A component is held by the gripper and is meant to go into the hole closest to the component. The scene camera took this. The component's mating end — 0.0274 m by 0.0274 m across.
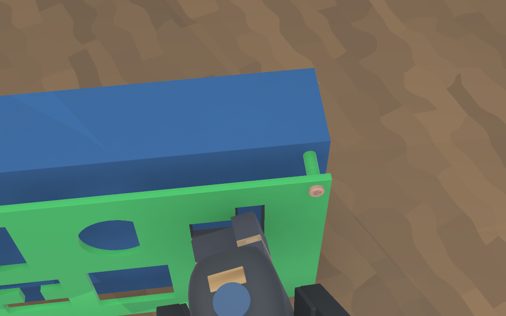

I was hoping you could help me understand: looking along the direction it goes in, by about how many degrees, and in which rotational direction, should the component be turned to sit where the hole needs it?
11° clockwise
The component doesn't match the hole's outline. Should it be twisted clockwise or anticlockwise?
clockwise
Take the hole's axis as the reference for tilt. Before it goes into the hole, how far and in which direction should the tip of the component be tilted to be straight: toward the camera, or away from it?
5° away from the camera
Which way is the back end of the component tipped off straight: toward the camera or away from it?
The back end is tipped away from the camera.
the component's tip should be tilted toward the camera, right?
no
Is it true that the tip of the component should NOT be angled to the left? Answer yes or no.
yes
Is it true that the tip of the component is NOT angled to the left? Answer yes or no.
no
